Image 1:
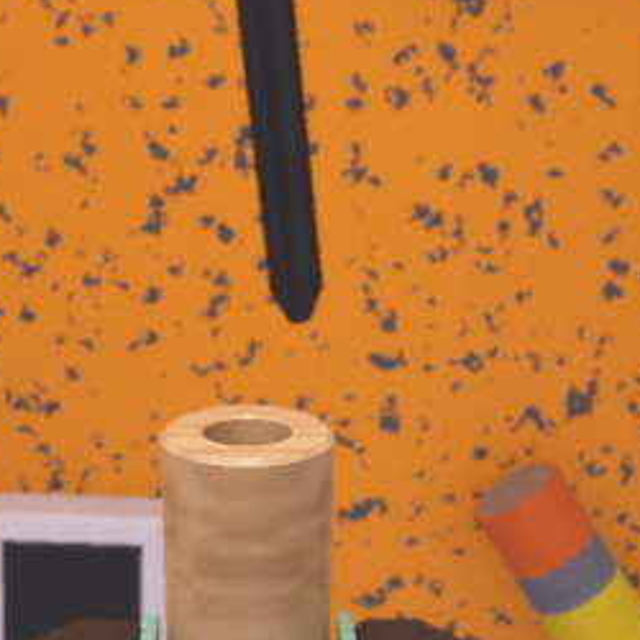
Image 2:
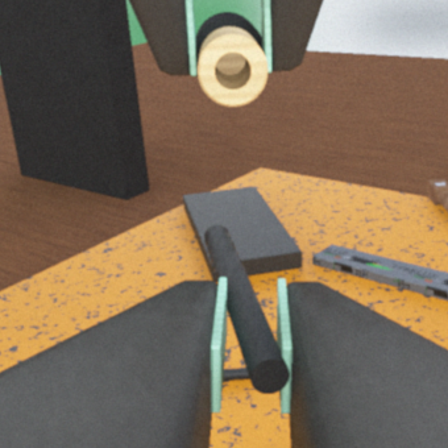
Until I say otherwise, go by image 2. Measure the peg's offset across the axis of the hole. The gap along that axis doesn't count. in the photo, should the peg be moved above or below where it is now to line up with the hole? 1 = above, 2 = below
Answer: 1

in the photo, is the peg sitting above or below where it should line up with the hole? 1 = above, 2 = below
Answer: 2

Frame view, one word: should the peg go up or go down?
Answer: up

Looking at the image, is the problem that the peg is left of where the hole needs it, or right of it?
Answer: It's left of it.

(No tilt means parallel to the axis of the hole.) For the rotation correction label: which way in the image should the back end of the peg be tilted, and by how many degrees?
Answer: Left, 7°
